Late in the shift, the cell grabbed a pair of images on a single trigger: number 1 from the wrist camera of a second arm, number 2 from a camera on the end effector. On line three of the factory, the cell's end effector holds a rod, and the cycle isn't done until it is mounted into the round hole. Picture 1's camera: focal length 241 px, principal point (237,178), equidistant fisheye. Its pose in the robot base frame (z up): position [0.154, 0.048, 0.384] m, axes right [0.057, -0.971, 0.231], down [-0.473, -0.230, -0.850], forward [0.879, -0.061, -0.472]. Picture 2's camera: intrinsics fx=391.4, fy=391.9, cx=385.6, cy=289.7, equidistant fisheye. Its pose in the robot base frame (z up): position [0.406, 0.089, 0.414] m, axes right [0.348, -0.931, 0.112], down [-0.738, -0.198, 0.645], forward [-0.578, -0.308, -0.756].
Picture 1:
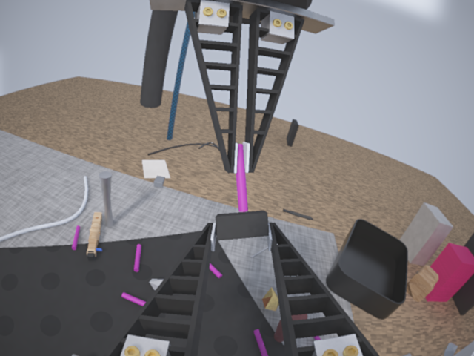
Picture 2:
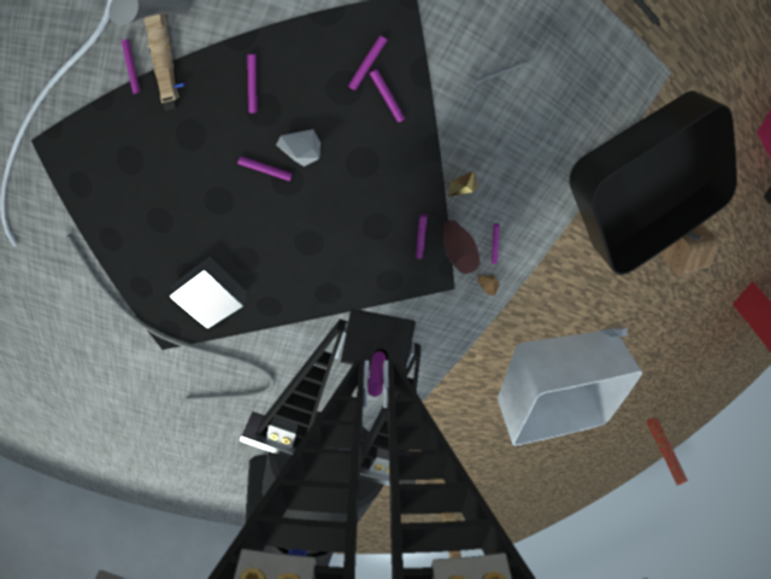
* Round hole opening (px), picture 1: (244,211)
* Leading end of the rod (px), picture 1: (243,211)
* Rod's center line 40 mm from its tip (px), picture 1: (238,147)
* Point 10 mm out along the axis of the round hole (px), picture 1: (243,196)
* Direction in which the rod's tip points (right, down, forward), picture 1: [0.08, 1.00, -0.02]
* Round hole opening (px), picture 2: (381,355)
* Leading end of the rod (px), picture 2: (379,357)
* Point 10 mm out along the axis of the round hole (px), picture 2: (381,359)
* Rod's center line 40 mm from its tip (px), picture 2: (375,387)
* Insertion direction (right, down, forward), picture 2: [-0.02, 0.02, 1.00]
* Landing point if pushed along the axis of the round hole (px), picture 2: (379,357)
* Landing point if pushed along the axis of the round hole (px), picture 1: (243,211)
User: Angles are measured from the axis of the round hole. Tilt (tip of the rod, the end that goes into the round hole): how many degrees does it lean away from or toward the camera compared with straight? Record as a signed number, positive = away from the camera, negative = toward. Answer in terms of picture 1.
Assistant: 7.4°
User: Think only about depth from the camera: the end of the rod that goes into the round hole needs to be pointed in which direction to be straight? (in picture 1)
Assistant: Toward the camera
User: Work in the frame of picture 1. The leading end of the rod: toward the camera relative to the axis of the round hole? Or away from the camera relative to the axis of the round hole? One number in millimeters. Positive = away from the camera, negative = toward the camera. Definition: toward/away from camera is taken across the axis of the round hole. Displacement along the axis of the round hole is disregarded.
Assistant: -1.2
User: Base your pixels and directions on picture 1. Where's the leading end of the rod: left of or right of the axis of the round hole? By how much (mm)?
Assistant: Left, 0.6 mm
